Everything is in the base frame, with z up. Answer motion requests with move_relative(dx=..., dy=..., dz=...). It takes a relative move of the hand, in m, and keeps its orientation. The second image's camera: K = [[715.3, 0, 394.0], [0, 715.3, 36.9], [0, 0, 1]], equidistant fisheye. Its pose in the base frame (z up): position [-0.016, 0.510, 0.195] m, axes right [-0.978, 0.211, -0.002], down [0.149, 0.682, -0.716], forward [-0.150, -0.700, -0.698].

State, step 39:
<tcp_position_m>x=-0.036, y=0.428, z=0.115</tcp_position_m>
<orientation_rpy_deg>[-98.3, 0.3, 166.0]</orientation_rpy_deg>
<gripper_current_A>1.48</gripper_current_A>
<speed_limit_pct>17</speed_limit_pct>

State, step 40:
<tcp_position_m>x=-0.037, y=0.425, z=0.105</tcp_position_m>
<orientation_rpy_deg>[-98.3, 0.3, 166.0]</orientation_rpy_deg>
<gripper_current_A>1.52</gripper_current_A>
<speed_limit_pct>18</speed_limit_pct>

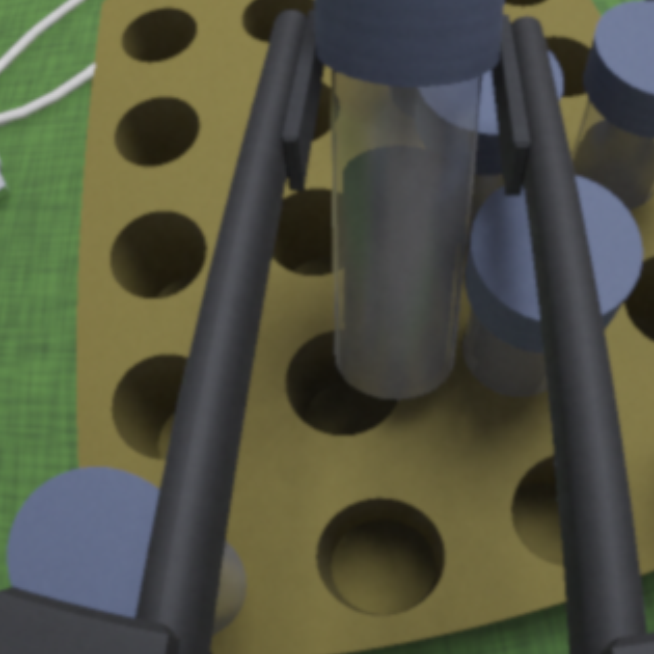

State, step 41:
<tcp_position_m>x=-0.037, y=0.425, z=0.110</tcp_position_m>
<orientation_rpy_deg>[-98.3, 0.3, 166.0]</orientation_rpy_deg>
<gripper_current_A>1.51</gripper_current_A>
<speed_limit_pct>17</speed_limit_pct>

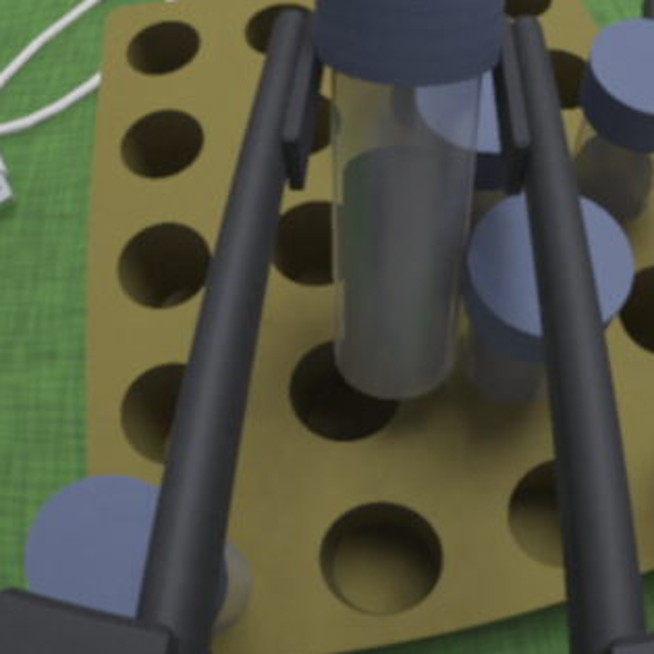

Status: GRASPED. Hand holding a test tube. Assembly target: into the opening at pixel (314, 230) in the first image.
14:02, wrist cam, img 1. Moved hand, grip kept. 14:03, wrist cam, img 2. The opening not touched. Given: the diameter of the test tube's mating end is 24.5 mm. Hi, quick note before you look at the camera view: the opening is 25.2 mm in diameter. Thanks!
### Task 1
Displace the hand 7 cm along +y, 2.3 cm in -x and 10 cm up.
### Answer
move_relative(dx=-0.023, dy=0.070, dz=0.100)
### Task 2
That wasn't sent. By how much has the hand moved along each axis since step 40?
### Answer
x=0.000, y=0.000, z=0.005
